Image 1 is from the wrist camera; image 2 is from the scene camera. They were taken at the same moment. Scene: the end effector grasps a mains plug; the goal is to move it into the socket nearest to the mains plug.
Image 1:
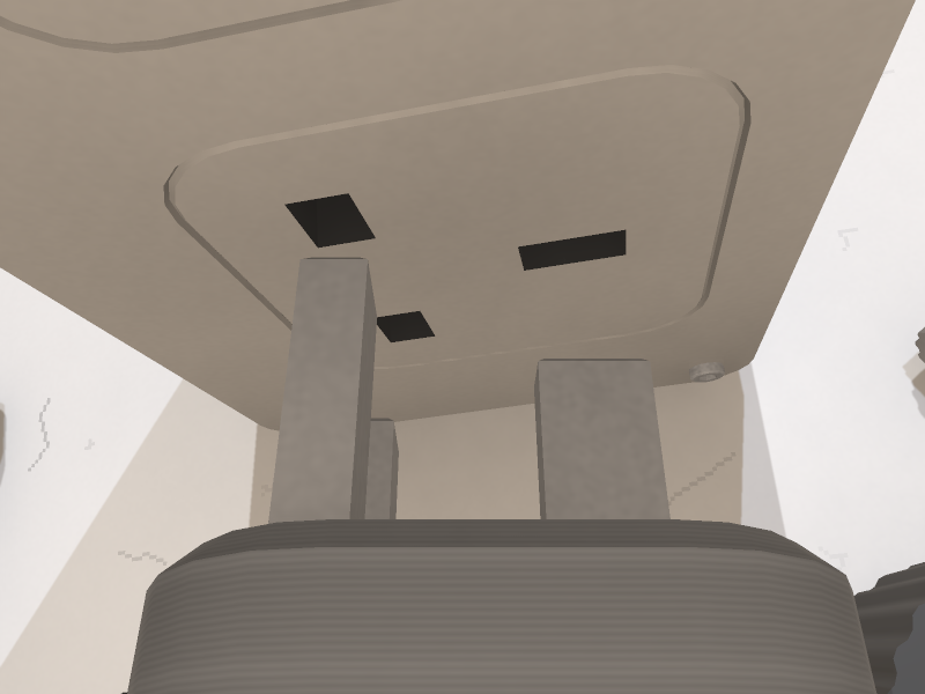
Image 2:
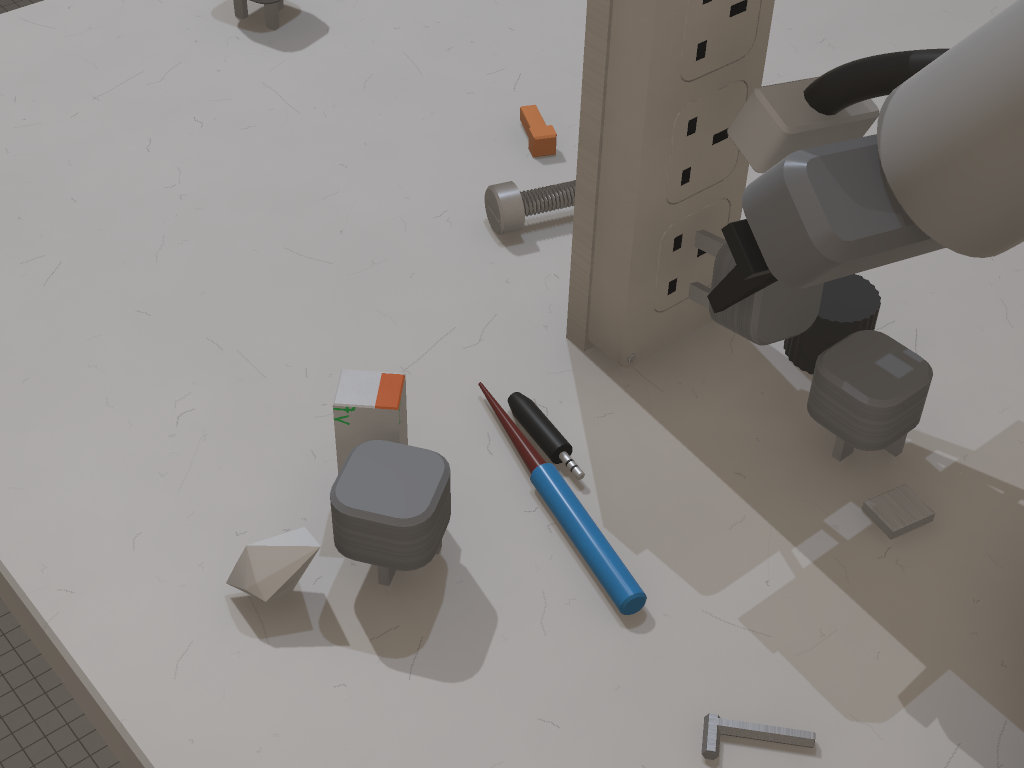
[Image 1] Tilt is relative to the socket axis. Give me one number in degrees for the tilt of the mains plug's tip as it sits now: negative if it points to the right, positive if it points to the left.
-4°
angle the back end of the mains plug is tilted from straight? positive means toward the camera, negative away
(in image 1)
+11°
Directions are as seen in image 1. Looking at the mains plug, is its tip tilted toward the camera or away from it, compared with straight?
away
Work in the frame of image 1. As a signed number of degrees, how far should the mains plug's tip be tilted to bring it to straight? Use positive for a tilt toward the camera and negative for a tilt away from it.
+11°
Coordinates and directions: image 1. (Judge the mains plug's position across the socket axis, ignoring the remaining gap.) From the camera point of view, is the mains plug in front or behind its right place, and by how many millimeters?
In front, 4.9 mm
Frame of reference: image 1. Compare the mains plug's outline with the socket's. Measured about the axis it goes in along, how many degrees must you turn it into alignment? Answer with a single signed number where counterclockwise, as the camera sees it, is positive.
+11 degrees
